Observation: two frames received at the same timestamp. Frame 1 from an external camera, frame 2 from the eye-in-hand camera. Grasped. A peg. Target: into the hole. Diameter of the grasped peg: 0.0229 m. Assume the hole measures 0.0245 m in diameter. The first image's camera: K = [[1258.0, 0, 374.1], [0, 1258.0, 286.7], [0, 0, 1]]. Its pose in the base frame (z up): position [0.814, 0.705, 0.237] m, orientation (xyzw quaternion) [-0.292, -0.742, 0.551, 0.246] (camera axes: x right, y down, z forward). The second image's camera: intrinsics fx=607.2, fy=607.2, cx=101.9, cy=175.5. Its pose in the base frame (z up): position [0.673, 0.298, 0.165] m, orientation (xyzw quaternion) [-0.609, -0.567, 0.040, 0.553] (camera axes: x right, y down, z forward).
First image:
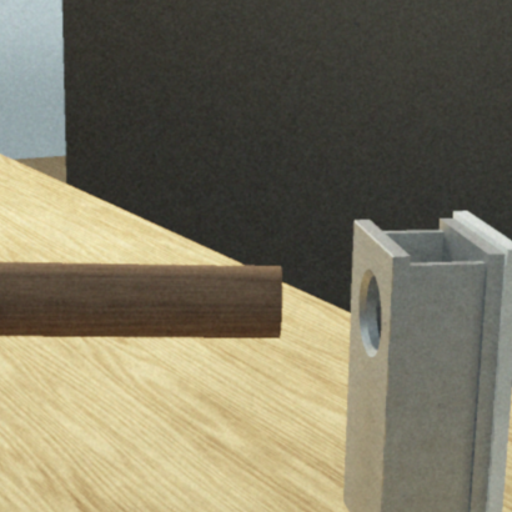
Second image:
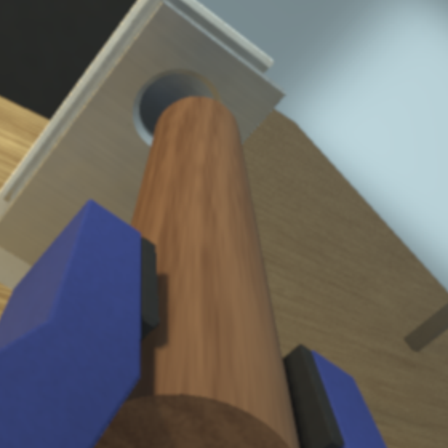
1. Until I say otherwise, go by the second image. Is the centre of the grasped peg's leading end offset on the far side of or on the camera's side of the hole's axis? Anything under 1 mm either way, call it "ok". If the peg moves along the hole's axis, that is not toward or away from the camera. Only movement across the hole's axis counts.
Camera's side
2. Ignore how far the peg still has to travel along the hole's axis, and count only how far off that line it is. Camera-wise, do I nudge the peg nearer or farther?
farther
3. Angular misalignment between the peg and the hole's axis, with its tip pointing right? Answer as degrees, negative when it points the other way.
4
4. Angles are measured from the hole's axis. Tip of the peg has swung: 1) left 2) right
2
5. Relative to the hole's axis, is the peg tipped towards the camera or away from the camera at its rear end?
Towards
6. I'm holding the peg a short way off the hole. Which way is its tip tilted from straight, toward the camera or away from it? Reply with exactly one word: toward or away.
away
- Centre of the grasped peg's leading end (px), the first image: (279, 302)
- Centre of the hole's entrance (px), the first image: (369, 313)
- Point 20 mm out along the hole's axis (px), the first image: (309, 315)
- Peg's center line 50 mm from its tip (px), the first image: (118, 300)
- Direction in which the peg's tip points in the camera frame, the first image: [0.99, 0.01, 0.15]
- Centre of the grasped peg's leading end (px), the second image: (196, 137)
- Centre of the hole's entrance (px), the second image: (177, 112)
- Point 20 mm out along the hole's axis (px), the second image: (180, 136)
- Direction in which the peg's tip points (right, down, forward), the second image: [0.15, -0.36, 0.92]
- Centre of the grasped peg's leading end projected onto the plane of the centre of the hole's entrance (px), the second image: (189, 102)
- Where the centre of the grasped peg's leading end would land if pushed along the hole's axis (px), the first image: (371, 299)
